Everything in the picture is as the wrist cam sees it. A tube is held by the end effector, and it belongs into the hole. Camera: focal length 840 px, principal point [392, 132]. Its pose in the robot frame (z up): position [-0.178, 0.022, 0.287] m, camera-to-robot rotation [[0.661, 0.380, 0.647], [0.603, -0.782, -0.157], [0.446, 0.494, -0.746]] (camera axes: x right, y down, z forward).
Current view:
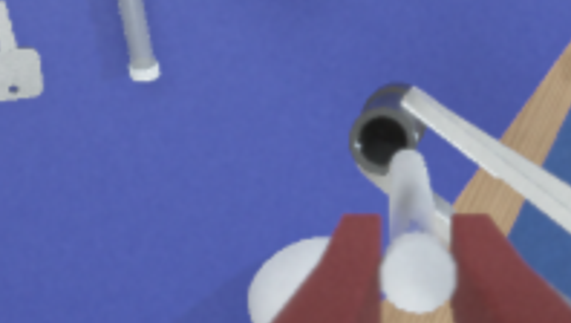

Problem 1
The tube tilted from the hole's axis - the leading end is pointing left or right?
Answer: left

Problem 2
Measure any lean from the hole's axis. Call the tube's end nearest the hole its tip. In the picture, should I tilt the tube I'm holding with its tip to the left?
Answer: No
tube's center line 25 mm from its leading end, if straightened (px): [402, 185]

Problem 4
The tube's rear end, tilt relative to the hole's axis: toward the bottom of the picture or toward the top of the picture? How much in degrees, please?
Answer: 0 degrees
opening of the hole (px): [382, 141]

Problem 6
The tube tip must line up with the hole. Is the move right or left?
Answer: left

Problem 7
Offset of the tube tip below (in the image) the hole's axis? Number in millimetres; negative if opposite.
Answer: +6.3
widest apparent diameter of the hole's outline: 49 px
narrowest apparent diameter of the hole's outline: 48 px
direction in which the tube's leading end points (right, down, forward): [0.00, -0.15, 0.99]
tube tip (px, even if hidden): [407, 166]

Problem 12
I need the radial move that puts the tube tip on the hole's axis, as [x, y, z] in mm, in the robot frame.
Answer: [-7.3, 0.7, -5.9]

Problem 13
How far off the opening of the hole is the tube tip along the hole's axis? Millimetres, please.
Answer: Unclear when looking along the axis: roughly 0 to 16 mm. A look from the side would settle it.
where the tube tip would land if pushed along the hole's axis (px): [408, 164]

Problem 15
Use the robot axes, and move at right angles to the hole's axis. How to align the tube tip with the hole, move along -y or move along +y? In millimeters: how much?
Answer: 0.7 mm +y

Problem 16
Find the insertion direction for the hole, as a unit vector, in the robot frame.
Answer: [0.63, 0.00, -0.78]
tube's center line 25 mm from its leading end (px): [409, 186]
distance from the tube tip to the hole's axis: 9.4 mm
